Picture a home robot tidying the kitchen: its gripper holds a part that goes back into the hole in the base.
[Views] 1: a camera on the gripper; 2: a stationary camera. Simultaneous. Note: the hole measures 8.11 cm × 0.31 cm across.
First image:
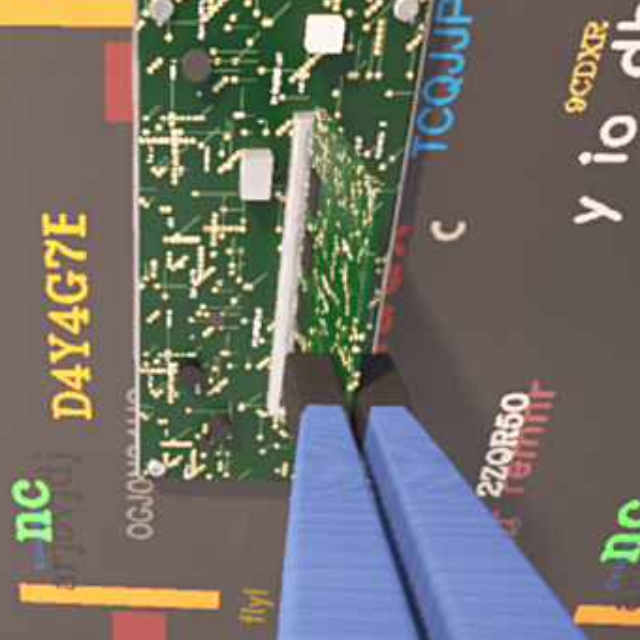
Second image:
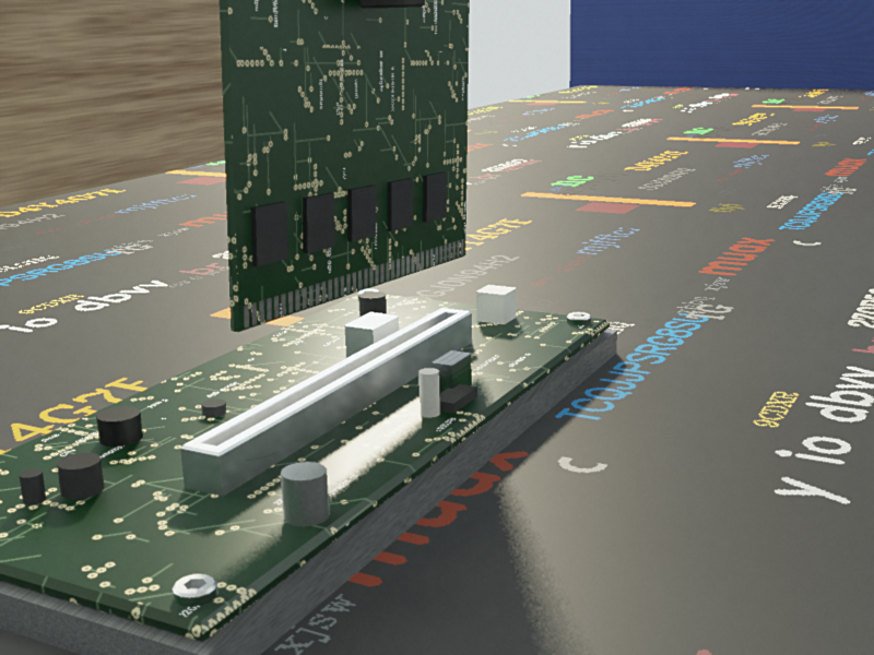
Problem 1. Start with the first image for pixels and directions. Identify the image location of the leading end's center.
(300, 271)
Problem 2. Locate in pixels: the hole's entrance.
(296, 283)
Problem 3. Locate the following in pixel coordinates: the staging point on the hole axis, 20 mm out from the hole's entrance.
(306, 319)
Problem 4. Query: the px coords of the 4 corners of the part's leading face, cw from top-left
(312, 112), (319, 112), (290, 404), (284, 404)
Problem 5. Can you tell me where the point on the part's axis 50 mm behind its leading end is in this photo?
(335, 368)
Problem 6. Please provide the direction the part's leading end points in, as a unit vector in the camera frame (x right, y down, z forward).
[0.04, -0.48, 0.87]
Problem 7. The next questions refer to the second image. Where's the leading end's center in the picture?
(367, 287)
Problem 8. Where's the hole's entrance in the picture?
(350, 367)
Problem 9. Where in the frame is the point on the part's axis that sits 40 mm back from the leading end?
(366, 69)
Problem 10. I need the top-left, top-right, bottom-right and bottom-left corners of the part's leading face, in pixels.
(237, 329), (455, 256), (462, 257), (246, 330)
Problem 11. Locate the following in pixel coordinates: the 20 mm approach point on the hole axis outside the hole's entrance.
(345, 260)
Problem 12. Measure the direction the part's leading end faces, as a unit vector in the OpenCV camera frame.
[-0.01, 0.97, 0.24]
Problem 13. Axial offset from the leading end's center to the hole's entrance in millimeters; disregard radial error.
12.6 mm
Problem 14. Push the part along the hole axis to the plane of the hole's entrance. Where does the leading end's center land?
(370, 352)
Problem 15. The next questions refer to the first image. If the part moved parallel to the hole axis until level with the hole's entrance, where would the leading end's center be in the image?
(294, 250)
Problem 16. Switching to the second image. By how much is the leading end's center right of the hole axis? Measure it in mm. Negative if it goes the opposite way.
+3.8
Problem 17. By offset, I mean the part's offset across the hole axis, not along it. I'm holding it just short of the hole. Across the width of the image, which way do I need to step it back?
To the left.
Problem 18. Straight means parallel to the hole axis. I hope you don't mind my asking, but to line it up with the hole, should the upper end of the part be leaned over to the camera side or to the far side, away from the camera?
Camera side
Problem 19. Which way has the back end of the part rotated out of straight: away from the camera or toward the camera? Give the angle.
Away from the camera, 3°
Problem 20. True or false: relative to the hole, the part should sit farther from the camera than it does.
False
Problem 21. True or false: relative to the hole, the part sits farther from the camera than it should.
True
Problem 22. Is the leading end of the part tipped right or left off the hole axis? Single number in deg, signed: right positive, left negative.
-2
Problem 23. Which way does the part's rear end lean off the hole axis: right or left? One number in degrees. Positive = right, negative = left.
+2
